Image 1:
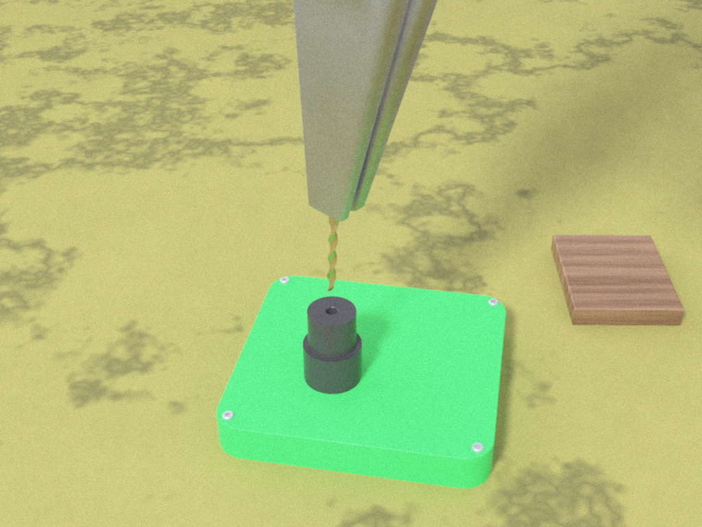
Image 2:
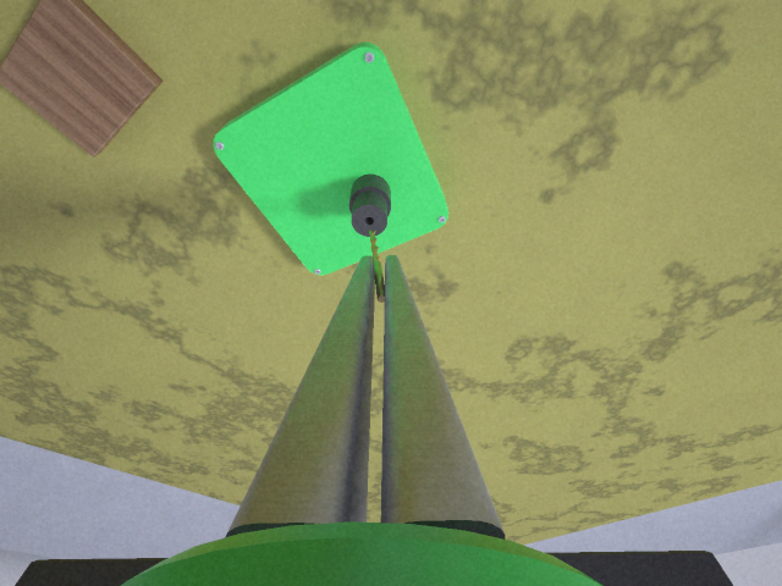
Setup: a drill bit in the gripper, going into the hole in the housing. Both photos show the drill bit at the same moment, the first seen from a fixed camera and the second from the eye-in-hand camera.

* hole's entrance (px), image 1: (331, 310)
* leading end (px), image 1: (330, 288)
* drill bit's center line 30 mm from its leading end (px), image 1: (333, 223)
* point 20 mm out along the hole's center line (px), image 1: (330, 265)
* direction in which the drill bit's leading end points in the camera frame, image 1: [-0.04, 0.74, 0.67]
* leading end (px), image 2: (372, 231)
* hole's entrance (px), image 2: (369, 221)
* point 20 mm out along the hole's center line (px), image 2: (368, 243)
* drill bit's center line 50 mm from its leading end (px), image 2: (380, 290)
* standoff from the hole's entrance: 12 mm
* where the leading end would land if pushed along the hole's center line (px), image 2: (373, 218)
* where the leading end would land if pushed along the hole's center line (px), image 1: (331, 314)
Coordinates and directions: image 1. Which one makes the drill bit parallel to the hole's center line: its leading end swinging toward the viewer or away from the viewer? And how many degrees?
toward, 8°
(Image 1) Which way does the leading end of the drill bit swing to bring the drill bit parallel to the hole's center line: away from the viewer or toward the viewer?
toward
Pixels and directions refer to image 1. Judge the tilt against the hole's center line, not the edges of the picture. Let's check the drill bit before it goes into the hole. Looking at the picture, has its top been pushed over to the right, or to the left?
Right
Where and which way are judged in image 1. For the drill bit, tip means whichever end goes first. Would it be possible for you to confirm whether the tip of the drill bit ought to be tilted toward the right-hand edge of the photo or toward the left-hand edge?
It ought to be tilted toward the right-hand edge.
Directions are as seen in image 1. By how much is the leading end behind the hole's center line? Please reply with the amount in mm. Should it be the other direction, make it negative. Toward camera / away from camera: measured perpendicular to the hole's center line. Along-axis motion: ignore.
-2
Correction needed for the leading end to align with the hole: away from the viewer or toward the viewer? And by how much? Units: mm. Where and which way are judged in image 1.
away, 2 mm
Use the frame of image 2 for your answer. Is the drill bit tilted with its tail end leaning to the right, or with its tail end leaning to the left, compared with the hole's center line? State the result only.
right
